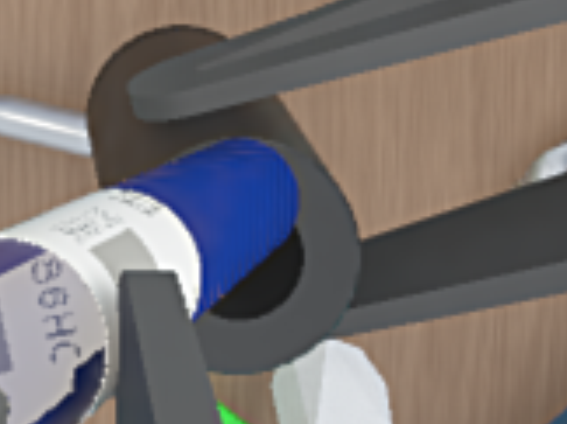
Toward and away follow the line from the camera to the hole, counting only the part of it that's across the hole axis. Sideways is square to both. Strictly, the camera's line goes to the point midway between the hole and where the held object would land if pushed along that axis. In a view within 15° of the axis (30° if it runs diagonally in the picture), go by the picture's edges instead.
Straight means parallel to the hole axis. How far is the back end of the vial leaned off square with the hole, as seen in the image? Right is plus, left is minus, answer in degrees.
-12°
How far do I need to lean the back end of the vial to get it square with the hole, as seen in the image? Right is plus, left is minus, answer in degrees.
12°
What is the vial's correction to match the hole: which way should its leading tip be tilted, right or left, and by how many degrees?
Left, 12 degrees
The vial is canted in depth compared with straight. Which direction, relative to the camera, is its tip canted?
Away from the camera
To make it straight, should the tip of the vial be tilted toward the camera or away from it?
The tip should be tilted 19° toward the camera.
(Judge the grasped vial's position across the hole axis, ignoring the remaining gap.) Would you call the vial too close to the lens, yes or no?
Yes
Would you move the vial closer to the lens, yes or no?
No
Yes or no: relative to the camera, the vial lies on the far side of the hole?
No
